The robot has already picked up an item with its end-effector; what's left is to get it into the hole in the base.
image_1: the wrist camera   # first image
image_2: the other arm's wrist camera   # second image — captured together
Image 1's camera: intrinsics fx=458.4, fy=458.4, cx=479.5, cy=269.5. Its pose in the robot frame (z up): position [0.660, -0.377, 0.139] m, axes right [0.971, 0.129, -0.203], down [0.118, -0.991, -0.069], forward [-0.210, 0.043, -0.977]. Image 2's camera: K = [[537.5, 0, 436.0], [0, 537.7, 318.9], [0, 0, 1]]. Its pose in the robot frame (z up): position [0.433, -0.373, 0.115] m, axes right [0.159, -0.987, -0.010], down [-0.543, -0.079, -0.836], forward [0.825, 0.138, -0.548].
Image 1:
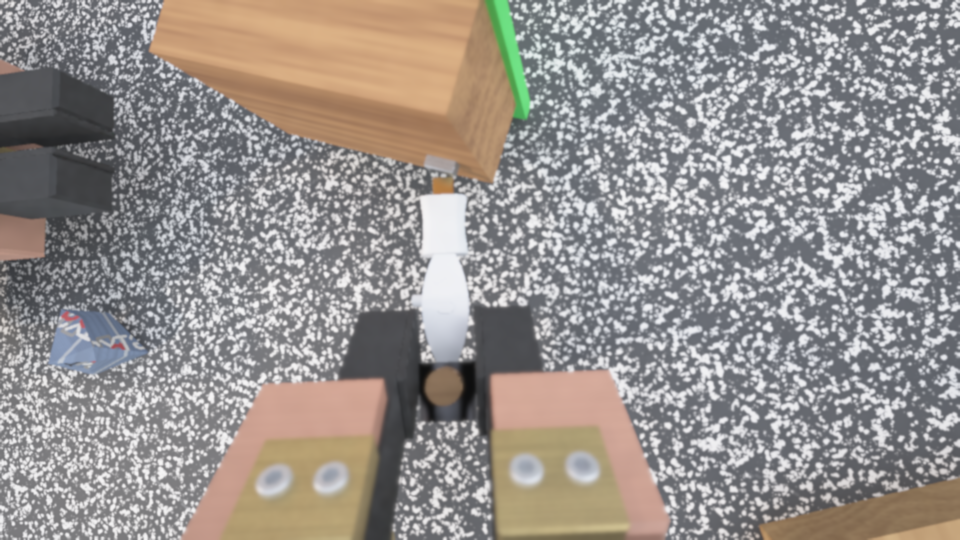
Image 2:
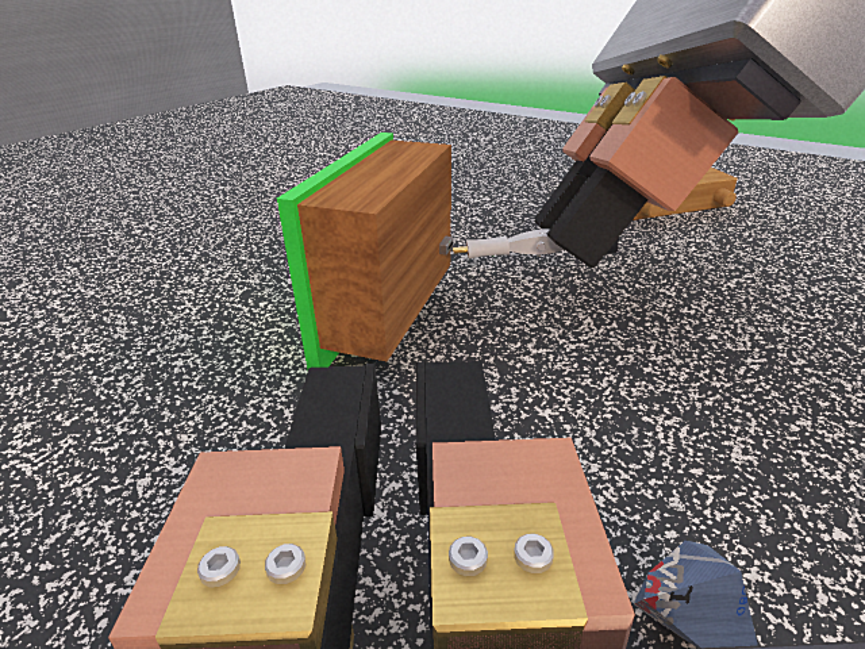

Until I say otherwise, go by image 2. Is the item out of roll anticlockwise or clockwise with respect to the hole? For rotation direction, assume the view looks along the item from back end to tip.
Clockwise
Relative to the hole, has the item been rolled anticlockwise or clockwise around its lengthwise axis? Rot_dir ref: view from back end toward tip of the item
Clockwise
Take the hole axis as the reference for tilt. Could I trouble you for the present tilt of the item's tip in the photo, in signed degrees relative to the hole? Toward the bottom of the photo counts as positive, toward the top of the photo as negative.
+13°
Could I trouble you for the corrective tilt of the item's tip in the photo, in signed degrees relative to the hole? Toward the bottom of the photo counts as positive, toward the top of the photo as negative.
-13°
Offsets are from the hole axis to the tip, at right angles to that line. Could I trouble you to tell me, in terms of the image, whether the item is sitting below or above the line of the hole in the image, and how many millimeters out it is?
Below, 1.7 mm
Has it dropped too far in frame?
Yes
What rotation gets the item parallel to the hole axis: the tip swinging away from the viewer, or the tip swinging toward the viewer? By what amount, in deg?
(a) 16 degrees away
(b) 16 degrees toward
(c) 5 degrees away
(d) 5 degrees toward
a
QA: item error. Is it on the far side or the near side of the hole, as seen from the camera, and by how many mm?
Far side, 1.4 mm
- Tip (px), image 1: (442, 177)
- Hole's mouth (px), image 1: (440, 171)
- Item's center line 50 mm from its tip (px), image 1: (447, 368)
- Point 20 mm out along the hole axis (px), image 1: (418, 244)
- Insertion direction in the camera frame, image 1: [0.28, -0.96, 0.01]
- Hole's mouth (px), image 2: (450, 245)
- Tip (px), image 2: (453, 250)
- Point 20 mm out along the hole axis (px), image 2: (501, 252)
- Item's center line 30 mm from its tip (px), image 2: (530, 242)
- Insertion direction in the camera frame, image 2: [-0.95, -0.16, 0.27]
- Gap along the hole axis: 1.0 mm
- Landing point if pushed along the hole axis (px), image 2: (450, 250)
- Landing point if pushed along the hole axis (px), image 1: (443, 174)
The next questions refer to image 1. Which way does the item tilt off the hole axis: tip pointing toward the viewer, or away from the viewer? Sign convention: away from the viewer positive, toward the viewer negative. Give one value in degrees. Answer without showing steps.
12
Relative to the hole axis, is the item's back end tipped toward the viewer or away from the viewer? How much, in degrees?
Toward, 12 degrees
